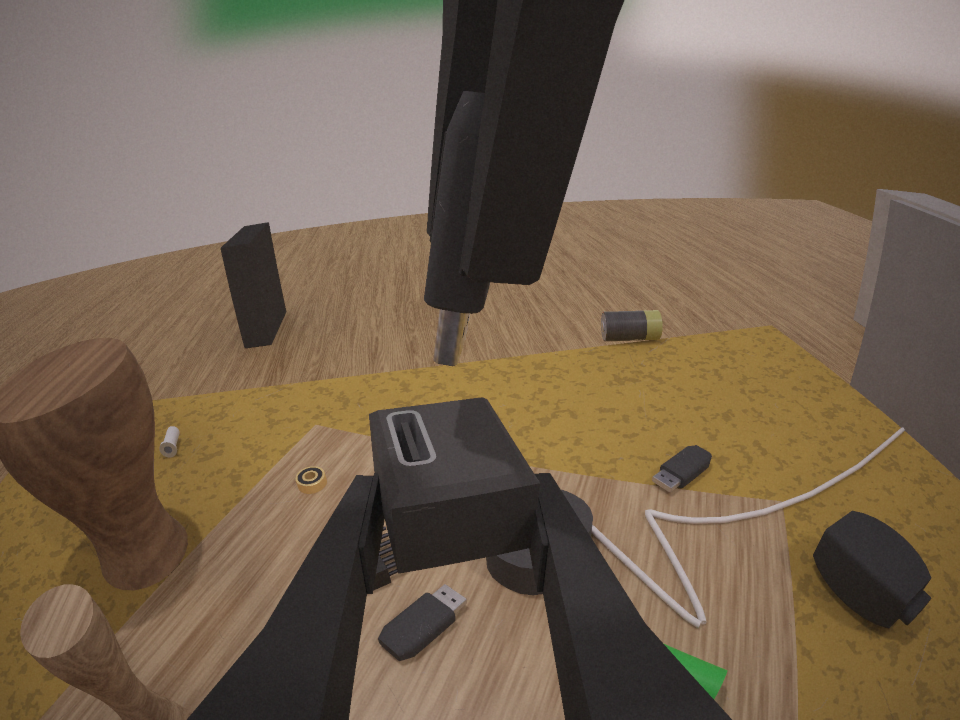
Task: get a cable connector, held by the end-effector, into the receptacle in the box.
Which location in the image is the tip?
(450, 348)
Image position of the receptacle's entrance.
(409, 436)
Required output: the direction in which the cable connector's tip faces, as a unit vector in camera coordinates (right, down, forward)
[-0.15, 0.90, 0.40]
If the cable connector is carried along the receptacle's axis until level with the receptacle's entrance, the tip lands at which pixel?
(450, 408)
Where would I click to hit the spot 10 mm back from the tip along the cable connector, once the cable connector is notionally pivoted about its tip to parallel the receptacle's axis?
(450, 293)
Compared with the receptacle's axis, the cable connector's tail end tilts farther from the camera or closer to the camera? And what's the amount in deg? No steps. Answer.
1 deg farther
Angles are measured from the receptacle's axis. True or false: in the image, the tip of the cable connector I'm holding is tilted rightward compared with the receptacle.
False
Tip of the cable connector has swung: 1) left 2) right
1
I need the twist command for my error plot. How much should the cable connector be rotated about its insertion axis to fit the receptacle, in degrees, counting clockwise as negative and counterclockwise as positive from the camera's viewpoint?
22°
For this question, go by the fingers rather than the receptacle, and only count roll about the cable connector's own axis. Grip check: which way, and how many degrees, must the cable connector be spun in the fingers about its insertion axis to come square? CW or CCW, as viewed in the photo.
CCW 22°
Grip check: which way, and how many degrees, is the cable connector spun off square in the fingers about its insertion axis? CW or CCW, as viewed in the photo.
CW 22°
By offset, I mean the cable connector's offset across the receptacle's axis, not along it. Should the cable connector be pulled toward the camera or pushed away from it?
pulled
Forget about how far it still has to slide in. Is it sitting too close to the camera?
No
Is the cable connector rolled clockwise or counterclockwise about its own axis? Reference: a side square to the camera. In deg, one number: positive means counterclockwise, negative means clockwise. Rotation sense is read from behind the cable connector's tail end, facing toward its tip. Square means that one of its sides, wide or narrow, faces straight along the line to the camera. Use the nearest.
-5
